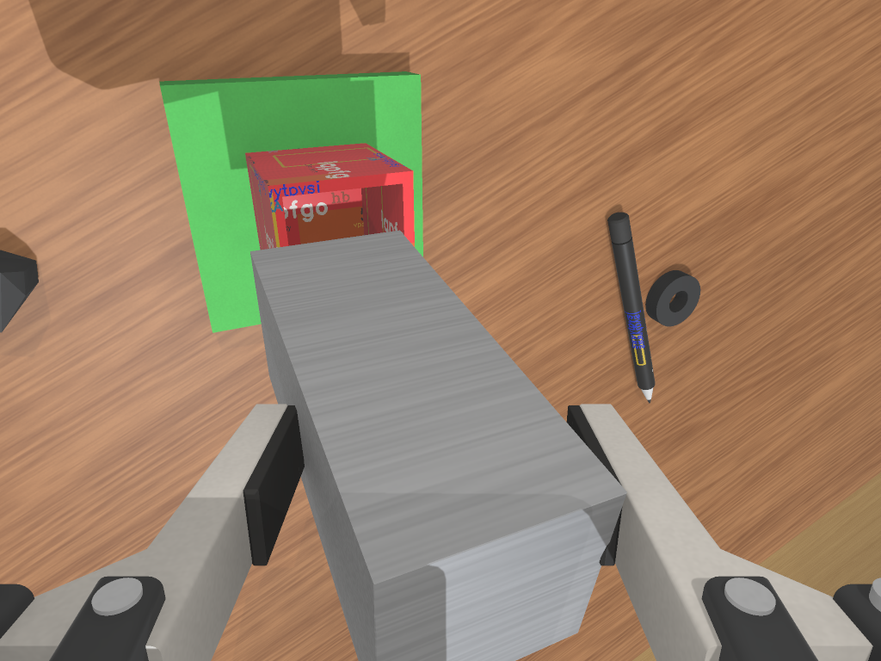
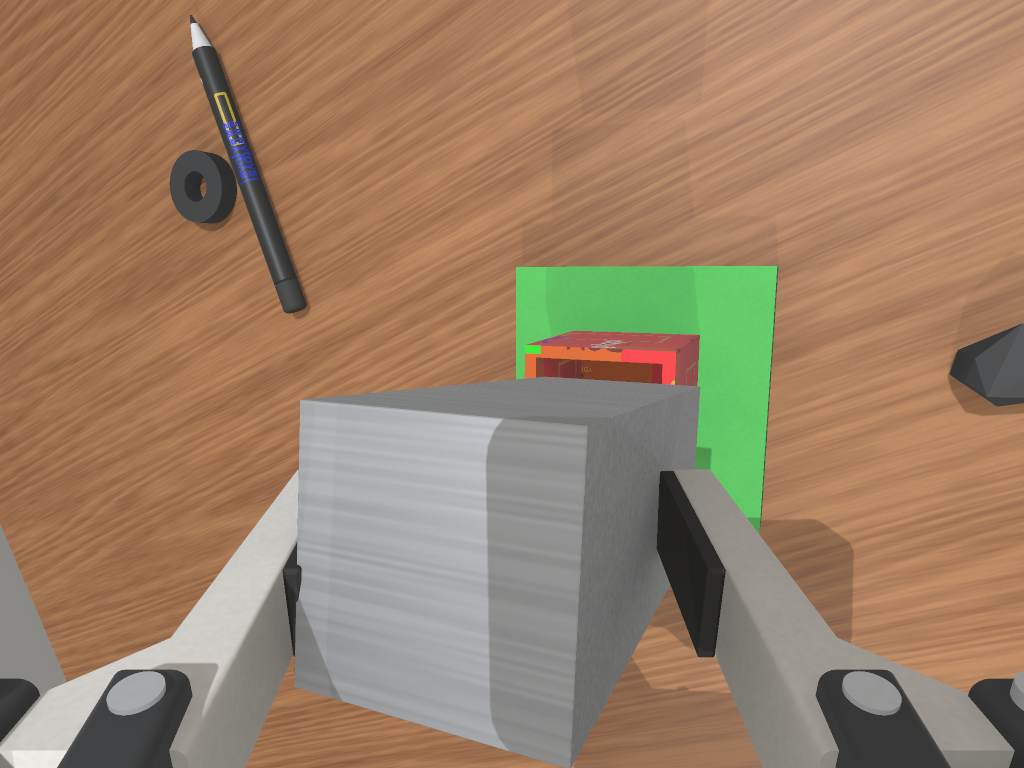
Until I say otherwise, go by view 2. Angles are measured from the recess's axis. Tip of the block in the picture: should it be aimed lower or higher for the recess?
higher
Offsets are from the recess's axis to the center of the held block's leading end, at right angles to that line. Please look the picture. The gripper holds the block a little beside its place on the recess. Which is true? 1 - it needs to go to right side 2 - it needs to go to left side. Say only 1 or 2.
2
